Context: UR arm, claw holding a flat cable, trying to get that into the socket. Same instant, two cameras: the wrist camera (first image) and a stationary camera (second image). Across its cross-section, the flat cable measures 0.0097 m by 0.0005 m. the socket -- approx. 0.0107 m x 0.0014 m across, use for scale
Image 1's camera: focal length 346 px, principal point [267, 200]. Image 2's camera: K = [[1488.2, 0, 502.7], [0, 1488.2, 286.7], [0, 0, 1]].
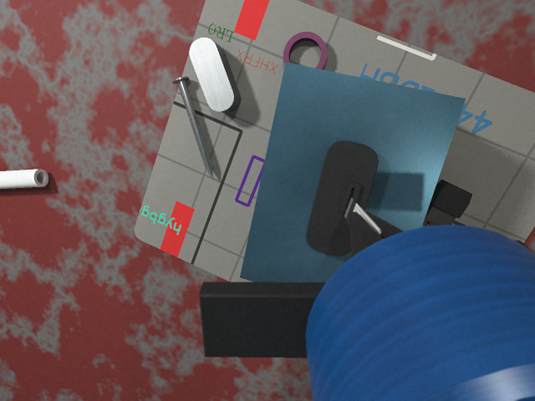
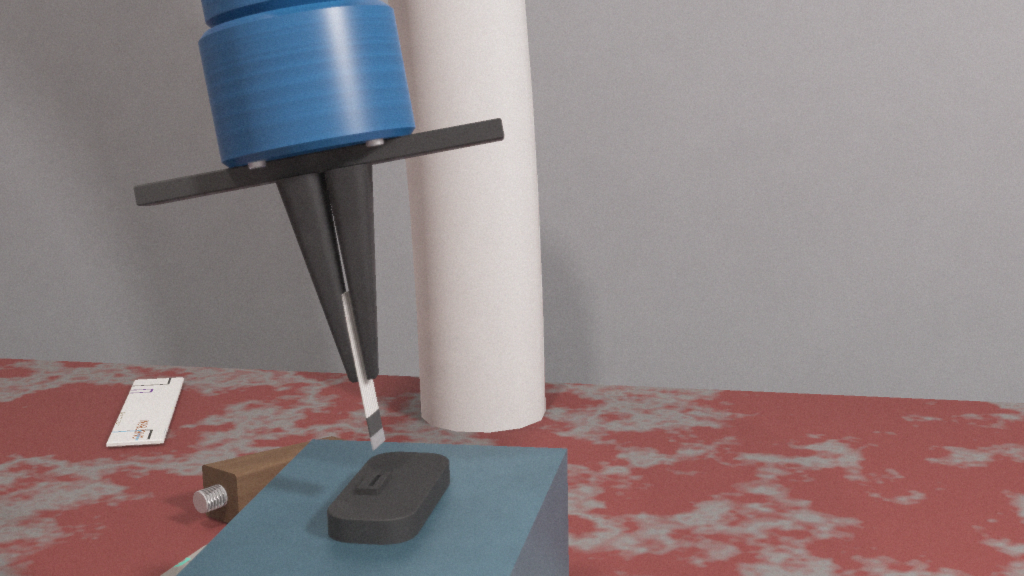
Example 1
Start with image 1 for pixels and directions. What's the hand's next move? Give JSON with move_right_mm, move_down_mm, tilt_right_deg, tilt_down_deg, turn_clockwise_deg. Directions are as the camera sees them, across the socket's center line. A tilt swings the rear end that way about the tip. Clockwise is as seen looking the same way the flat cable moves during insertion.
{"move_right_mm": 1.6, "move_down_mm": -2.4, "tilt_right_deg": -9, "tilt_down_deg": -2, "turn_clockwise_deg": -5}

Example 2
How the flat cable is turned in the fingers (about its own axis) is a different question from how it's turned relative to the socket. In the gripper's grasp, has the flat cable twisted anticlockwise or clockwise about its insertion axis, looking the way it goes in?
Clockwise

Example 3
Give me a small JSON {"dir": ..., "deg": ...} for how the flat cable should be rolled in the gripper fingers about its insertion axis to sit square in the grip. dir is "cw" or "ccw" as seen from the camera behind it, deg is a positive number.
{"dir": "ccw", "deg": 18}
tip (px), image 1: [348, 207]
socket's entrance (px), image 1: [350, 198]
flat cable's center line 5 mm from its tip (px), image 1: [350, 209]
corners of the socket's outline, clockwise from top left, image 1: [352, 187], [354, 188], [349, 208], [346, 207]
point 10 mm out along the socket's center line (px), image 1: [351, 202]
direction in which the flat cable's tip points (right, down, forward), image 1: [0.02, -0.25, 0.97]
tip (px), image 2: [379, 445]
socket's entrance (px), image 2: [374, 479]
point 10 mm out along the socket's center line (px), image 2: [373, 447]
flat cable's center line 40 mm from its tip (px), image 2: [352, 316]
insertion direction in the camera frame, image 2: [0.02, 0.98, 0.21]
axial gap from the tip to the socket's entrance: 10.0 mm
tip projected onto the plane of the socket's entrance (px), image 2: [380, 476]
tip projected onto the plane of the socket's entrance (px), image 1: [347, 202]
